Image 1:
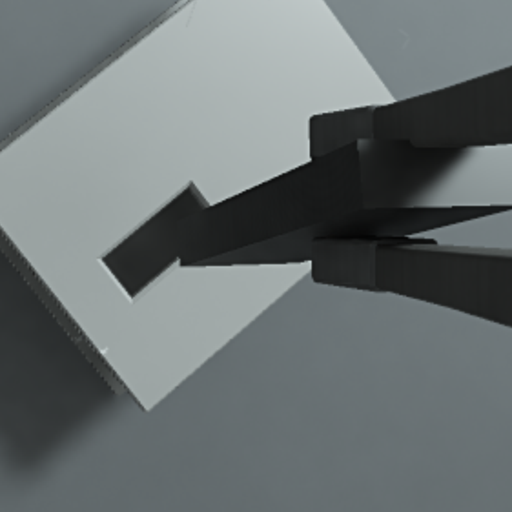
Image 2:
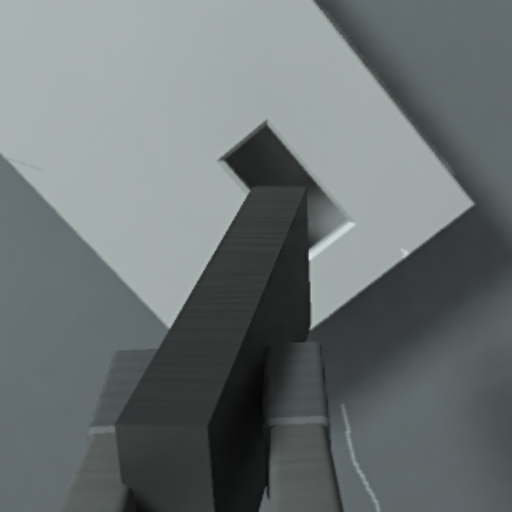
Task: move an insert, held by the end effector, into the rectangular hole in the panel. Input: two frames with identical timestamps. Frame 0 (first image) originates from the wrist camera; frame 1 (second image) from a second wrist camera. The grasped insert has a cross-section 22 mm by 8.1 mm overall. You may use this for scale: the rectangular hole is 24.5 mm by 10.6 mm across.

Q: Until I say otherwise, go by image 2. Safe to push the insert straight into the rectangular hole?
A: Not yet. Tilt the insert's tail end 8 degrees right, pivoting on its tip. Twist it 37 degrees counterclockwise, as seen from its tail end. Shift the insert 1.2 mm right and 1.6 mm to the far side. Then guide it straight in.
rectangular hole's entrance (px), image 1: (161, 242)
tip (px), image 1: (238, 242)
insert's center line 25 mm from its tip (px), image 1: (292, 224)
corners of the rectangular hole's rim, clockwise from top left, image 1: (102, 259), (190, 185), (220, 225), (132, 299)
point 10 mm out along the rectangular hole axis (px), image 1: (176, 243)
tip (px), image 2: (282, 256)
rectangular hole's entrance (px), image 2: (287, 192)
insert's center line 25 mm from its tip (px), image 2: (256, 321)
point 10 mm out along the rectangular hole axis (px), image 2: (288, 208)
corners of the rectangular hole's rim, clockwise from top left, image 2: (223, 161), (266, 125), (349, 223), (306, 257)
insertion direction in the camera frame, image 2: [-0.04, -0.37, 0.93]
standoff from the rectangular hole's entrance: 40.8 mm
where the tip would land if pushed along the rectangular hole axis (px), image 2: (280, 184)
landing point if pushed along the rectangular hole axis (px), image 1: (169, 236)
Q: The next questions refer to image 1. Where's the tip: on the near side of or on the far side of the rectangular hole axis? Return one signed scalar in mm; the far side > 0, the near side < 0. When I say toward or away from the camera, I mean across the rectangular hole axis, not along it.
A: +1.5
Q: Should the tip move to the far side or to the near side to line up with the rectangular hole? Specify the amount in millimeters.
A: 1.5 mm to the near side
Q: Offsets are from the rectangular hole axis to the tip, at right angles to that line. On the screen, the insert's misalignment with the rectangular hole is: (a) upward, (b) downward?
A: (a) upward
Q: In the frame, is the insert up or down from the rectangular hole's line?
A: It's up from the line in the frame.
